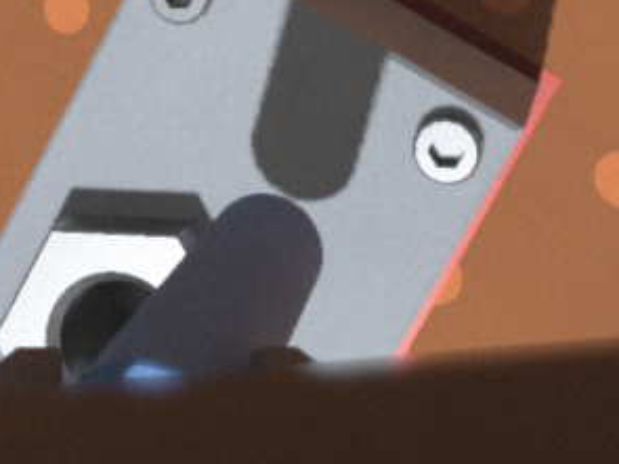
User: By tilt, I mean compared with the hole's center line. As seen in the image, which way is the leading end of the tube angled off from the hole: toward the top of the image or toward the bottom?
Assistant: bottom
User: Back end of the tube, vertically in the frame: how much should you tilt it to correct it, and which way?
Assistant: 3°, down
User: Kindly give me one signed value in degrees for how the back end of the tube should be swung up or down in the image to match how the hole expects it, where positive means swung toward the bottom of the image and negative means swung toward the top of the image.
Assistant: +3°
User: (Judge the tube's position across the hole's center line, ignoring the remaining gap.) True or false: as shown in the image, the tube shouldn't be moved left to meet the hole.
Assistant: False
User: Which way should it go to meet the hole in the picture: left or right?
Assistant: Left
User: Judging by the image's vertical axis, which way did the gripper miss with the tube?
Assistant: Up
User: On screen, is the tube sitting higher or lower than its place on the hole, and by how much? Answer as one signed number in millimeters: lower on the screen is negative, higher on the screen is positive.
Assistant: +13.3 mm
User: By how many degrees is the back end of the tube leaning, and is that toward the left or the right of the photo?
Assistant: 5°, toward the right.
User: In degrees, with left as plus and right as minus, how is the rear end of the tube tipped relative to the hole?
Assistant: -5°
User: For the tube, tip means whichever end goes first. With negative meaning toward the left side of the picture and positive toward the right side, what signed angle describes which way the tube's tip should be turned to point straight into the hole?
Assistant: +5°
